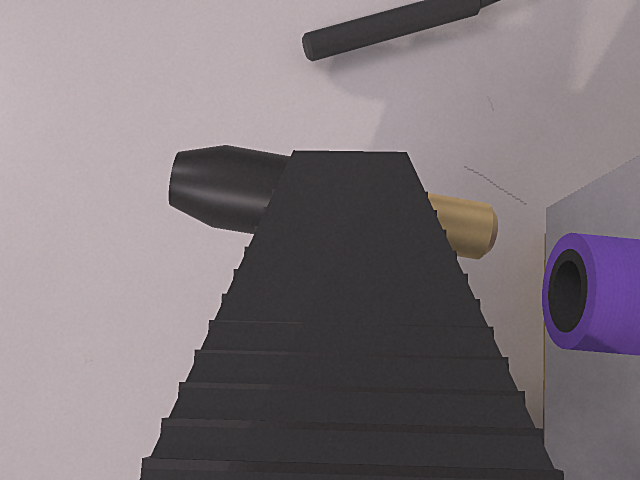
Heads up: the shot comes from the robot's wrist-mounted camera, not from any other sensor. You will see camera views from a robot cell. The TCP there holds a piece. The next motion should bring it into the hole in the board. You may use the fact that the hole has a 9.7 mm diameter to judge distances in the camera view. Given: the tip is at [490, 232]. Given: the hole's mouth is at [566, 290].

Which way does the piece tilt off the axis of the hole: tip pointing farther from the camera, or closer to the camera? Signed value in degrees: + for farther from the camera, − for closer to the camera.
2

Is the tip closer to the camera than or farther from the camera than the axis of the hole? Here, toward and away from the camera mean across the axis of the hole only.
Farther

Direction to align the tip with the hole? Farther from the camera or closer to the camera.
Closer

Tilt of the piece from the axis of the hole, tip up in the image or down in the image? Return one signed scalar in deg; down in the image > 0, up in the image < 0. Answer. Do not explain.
4

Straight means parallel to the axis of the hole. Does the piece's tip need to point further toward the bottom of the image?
No

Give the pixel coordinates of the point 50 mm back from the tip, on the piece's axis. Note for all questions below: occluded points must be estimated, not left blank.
[183, 180]

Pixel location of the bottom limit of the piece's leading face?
[486, 252]

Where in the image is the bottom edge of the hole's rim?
[563, 320]

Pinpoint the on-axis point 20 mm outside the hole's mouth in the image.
[443, 279]

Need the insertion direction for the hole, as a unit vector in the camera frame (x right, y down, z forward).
[0.99, 0.09, 0.05]

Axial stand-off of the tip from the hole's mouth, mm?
12 mm

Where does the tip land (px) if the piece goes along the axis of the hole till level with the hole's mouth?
[562, 239]
